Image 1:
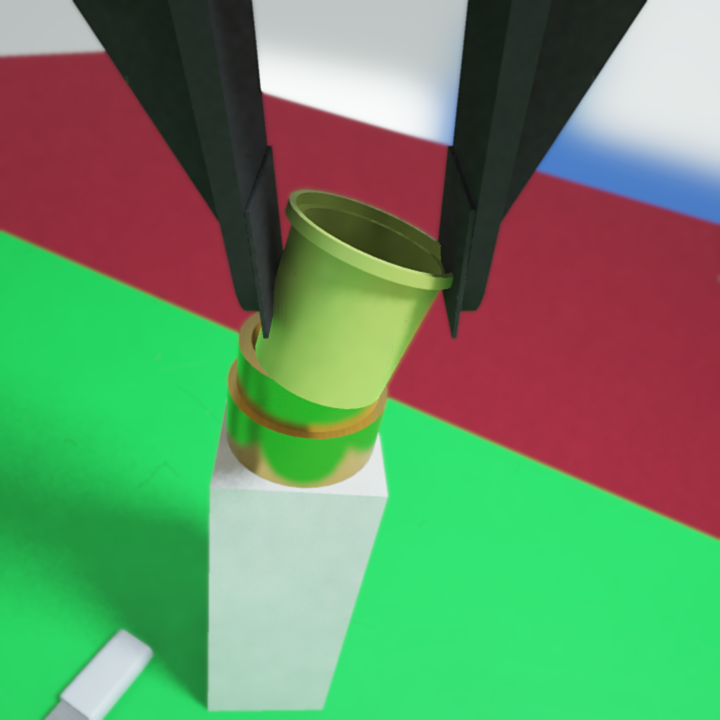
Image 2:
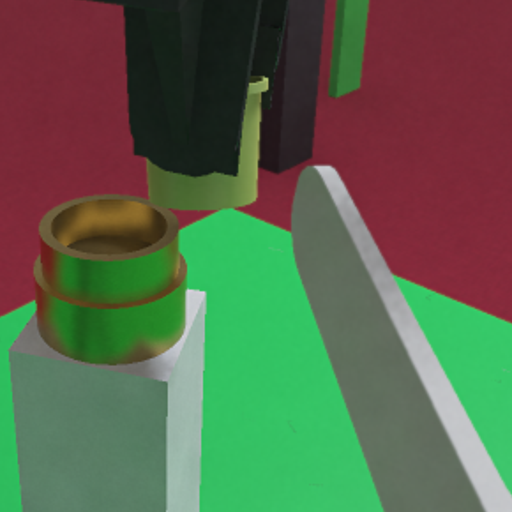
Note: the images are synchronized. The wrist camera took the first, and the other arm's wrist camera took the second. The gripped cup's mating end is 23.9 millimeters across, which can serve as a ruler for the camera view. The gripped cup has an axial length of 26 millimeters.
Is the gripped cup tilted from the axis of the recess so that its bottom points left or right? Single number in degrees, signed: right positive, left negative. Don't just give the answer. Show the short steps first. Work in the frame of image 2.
Bottom at (202, 198)
10 mm back along its center line: (201, 154)
If it were straight, that would be at (203, 157)
The difference has a component of 1.2 px left
At about 4.56 px/mm, that's 1.2 / 4.56 = 0.3 mm
Its back end leans asin(0.3 / 10) = 2° that way, so its bottom points right
=> 2
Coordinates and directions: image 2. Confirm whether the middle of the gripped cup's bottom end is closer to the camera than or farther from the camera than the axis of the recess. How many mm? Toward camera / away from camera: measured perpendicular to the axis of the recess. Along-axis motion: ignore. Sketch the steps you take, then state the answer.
Image 2: bottom at (202, 198), recess at (108, 225)
Image 1: bottom at (320, 365), recess at (315, 341)
Let g be the gap along the axis, d the offset away from image 2's camera, and s the offset to the right in image 2
s ≈ 21.7 mm
In image 2 it looks 5.8 mm out along the axis: 0.88 g + 0.47 d - 0.03 s = 5.8
In image 1 it looks 1.5 mm across the axis (right is positive): 0.94 d + 0.35 s = 1.5
Solving: g = 10.8 mm, d = -6.5 mm
=> 6.5 mm closer
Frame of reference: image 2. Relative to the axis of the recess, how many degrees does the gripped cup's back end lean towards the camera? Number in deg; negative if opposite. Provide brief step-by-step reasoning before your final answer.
If it were straight, the gripped cup would be seen about 63° from end-on
It's seen about 77° from end-on
Its back end leans 77 - 63 = 14° farther from the camera, so its bottom points closer to the camera
=> -14
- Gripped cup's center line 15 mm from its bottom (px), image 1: (351, 293)
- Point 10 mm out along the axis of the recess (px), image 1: (320, 303)
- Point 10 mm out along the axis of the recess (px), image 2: (107, 188)
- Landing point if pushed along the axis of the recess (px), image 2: (200, 239)
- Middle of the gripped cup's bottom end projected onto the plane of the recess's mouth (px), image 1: (313, 409)
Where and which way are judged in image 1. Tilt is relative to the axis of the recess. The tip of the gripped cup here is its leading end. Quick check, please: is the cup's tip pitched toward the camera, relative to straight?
Yes
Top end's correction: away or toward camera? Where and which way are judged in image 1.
toward
